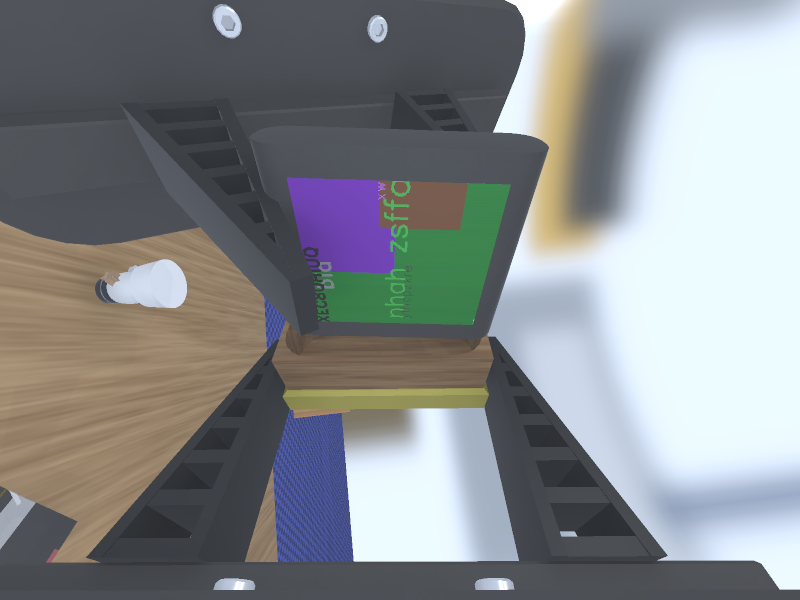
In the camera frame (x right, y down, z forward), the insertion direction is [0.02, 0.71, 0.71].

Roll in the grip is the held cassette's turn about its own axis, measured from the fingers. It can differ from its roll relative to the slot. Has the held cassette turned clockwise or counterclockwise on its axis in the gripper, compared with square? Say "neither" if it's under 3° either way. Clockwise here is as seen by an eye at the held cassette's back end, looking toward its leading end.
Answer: clockwise

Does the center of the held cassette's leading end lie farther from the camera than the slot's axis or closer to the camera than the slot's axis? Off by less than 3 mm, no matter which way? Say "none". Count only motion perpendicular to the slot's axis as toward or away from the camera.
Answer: none

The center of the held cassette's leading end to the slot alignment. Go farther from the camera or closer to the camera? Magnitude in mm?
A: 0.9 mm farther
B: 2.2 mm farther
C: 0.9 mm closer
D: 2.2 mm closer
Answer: B

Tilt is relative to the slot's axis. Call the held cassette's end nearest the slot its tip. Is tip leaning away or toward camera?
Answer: toward

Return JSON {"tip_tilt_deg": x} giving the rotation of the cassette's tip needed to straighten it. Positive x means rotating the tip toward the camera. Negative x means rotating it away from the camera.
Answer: {"tip_tilt_deg": -3}

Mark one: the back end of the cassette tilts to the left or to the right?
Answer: right

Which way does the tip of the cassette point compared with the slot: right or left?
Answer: Left
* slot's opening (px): (383, 328)
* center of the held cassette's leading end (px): (395, 319)
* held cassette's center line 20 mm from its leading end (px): (397, 254)
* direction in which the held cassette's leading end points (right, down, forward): [-0.03, 0.75, 0.66]
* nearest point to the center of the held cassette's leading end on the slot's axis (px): (382, 314)
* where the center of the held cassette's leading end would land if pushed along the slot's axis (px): (396, 334)
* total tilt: 5°
